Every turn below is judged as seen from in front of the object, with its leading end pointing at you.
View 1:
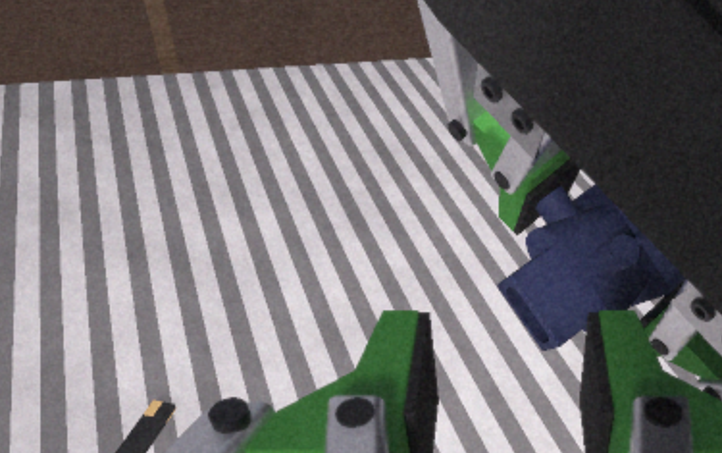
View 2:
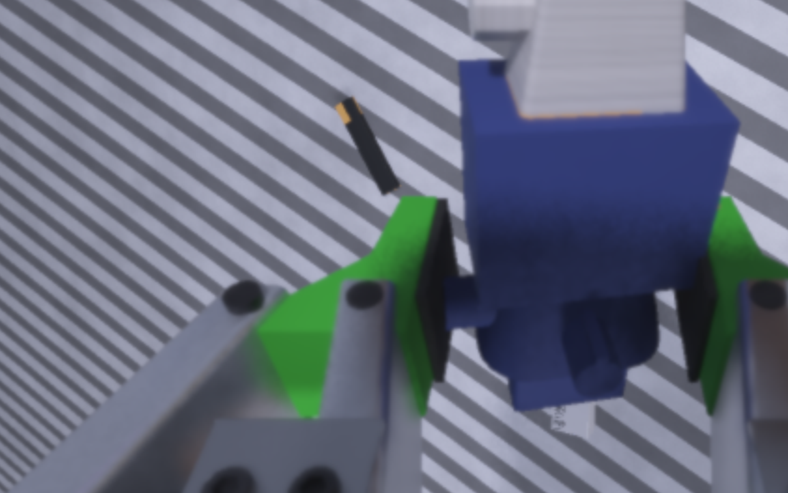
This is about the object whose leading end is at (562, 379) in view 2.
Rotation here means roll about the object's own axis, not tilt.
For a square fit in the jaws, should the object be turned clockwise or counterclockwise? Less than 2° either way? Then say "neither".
counterclockwise
